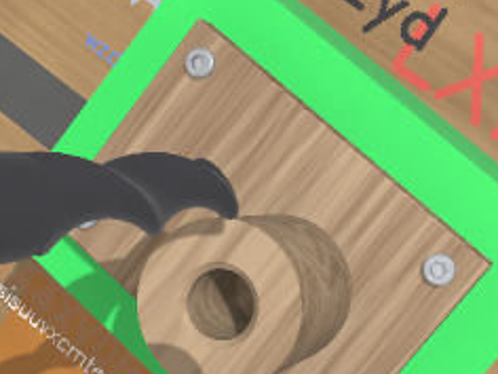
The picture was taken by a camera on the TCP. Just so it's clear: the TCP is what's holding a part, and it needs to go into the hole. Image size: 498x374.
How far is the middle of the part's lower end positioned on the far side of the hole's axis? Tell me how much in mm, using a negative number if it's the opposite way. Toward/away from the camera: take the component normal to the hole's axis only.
-4.9
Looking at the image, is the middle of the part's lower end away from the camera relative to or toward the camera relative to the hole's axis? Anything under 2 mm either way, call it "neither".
toward
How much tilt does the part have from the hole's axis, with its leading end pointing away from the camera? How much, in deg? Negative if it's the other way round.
-1
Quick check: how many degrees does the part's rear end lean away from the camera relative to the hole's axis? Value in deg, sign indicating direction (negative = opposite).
+1
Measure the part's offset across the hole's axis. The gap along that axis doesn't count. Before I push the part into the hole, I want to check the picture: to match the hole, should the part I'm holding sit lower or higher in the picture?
lower
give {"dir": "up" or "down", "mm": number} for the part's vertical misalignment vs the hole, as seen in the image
{"dir": "up", "mm": 15.5}
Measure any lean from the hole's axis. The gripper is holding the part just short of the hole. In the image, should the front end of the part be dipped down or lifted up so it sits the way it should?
down
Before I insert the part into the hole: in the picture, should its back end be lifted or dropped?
Lifted
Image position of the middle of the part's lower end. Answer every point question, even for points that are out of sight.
(215, 188)
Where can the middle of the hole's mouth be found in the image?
(217, 305)
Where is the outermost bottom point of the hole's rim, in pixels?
(221, 341)
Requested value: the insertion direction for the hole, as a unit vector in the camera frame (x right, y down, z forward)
[0.29, 0.00, 0.96]
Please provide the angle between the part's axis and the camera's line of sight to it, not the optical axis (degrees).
22°
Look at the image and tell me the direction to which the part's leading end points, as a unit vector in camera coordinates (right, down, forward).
[0.29, -0.05, 0.96]
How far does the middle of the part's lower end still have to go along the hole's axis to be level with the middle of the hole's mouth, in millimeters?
8.2 mm
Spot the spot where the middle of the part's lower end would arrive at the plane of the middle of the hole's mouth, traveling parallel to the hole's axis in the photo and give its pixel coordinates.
(236, 189)
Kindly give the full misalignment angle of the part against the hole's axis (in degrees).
2°
